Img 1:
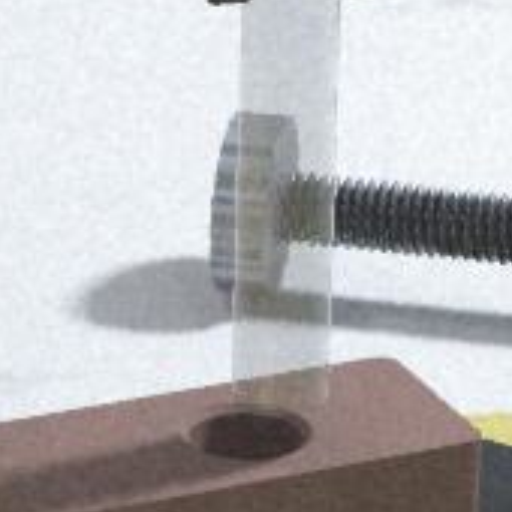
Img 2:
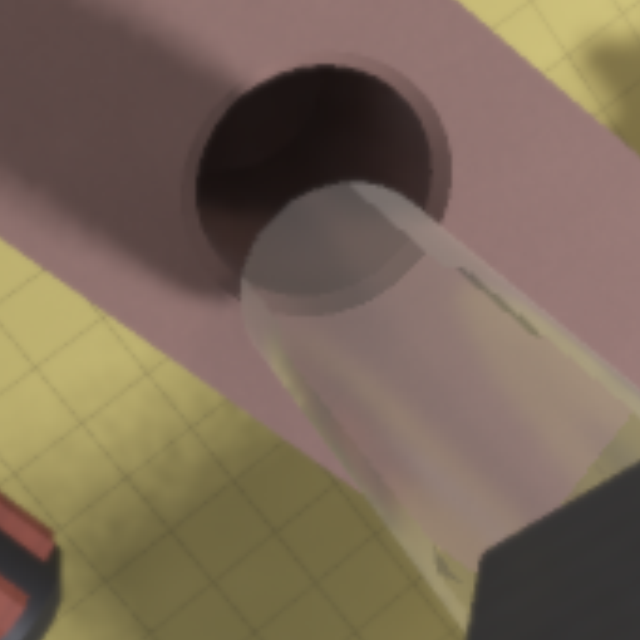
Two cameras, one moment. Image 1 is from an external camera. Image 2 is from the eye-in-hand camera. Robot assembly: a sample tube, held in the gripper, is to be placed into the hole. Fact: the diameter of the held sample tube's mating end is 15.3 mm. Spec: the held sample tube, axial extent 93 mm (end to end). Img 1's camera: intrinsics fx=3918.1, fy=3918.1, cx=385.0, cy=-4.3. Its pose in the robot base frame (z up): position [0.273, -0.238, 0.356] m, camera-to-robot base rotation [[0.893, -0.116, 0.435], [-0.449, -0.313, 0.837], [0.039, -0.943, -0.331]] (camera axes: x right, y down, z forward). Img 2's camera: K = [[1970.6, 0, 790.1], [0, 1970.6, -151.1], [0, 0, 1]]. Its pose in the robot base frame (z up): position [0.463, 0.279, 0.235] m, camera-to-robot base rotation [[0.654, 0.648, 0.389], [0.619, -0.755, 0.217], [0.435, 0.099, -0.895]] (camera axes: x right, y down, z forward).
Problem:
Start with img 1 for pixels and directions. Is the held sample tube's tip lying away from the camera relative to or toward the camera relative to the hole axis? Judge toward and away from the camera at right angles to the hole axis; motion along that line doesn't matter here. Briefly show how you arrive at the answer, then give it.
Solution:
Img 1: tip at (279, 398), hole at (246, 431)
Img 2: tip at (340, 279), hole at (320, 184)
Let g be the gap along the axis, d the offset away from img 1's camera, and s the offset to the right in img 1
s ≈ 5.1 mm
In img 1 it looks 5.3 mm out along the axis: 0.9 g + 0.43 d = 5.3
In img 2 it looks -3.4 mm across the axis (right is positive): 0.96 d - 0.28 s = -3.4
Solving: g = 6.9 mm, d = -2.1 mm
Final answer: Toward
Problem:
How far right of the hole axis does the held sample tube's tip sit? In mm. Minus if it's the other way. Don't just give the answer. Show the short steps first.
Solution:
Tip at (279, 398), hole at (246, 431)
Gap along the axis ≈ 6.9 mm
Pushed straight in, it lands at (278, 437)
Its miss has a component of 32.4 px right
Scale that way ≈ 6.33 px/mm
Offset = 32.4 / 6.33 = 5.1 mm
Final answer: 5.1
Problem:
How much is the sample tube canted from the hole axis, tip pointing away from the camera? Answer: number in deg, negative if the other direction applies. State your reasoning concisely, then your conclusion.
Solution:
If it were straight, the sample tube would be seen about 65° from end-on
It's seen about 67° from end-on
Its rear end leans 67 - 65 = 2° away from the camera, so its tip points toward the camera
Final answer: -2
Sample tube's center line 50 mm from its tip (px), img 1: (288, 97)
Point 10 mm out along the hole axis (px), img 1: (247, 373)
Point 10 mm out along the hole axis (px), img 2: (350, 219)
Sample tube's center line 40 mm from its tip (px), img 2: (524, 472)
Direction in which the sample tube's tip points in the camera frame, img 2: [-0.46, -0.08, 0.88]
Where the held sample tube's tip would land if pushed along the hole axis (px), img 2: (320, 254)
